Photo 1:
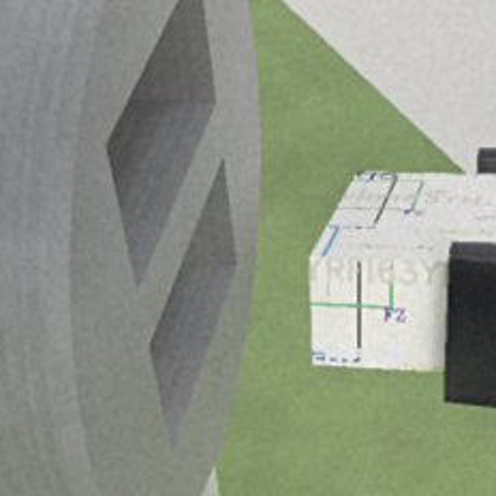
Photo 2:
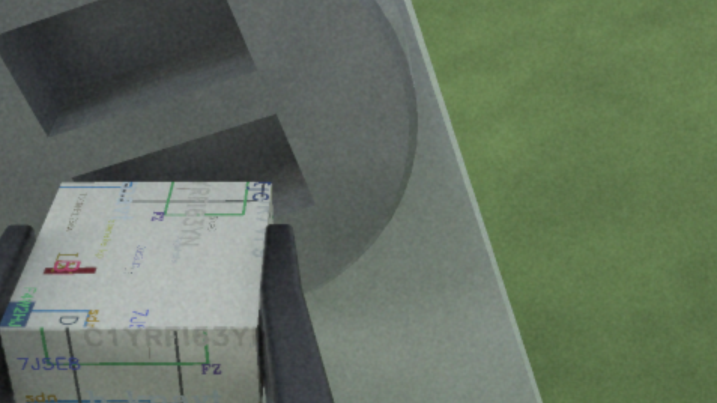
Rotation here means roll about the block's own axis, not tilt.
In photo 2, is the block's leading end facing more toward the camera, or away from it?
away
